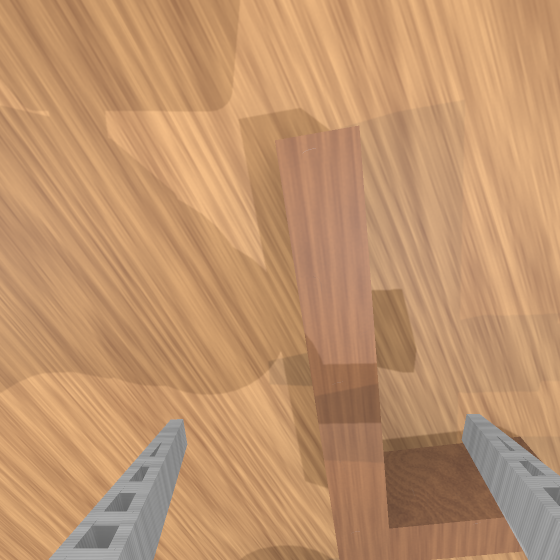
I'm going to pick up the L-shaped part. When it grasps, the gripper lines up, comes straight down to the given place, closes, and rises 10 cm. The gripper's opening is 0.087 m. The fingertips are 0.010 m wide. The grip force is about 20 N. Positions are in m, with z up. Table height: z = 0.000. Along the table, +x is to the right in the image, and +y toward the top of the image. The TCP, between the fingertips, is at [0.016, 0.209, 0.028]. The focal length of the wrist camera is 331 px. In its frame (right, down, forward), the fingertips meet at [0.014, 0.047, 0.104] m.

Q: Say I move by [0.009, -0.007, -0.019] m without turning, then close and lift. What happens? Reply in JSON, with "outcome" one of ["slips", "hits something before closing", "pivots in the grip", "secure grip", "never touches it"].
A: {"outcome": "secure grip"}
